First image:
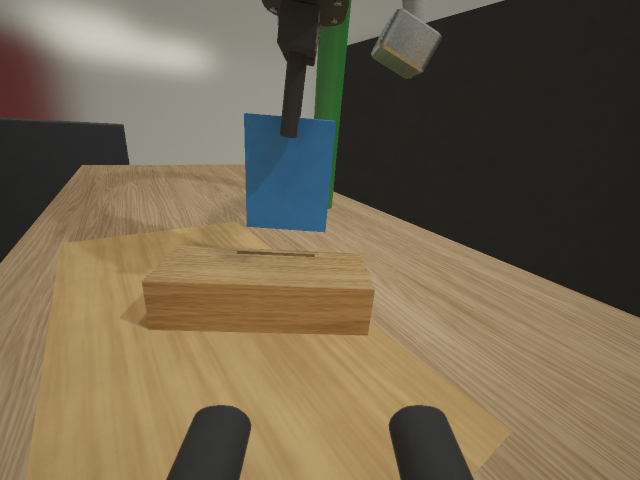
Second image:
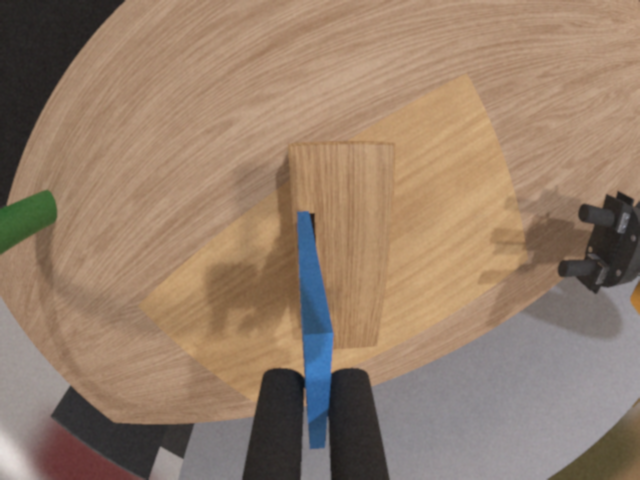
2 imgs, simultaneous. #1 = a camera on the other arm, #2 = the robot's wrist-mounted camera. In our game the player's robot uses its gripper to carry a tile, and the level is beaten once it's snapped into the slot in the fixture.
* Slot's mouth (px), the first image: [275, 253]
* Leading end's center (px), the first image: [286, 228]
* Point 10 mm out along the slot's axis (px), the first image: [276, 242]
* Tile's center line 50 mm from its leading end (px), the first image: [288, 168]
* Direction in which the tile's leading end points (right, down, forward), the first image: [-0.08, 0.90, 0.43]
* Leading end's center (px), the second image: [304, 267]
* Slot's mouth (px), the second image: [312, 261]
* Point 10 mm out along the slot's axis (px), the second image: [311, 269]
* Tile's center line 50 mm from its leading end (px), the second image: [309, 329]
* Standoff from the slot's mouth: 2.22 cm
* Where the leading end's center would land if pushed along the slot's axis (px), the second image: [305, 250]
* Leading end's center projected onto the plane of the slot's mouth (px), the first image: [285, 252]

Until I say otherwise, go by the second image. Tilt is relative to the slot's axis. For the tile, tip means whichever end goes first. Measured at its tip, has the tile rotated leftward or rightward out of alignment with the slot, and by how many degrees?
Leftward, 4°

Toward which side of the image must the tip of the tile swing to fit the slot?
Right

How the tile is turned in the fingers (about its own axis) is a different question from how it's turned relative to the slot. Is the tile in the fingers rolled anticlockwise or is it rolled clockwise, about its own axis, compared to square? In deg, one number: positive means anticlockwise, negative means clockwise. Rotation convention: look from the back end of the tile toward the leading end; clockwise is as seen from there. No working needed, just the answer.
0

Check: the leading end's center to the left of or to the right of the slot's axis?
Left

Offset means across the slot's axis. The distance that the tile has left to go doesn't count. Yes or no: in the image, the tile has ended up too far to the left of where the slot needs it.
Yes

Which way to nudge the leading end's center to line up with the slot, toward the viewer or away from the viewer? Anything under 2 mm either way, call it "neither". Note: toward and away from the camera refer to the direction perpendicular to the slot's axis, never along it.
Away

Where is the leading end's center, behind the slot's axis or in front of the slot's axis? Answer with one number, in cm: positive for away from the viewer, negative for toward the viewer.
-0.77

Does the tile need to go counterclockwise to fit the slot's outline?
Yes

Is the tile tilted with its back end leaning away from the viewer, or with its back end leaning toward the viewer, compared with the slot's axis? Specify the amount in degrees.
Toward, 1°

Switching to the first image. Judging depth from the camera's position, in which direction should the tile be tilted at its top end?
Away from the camera's position

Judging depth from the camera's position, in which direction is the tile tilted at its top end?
Toward the camera's position
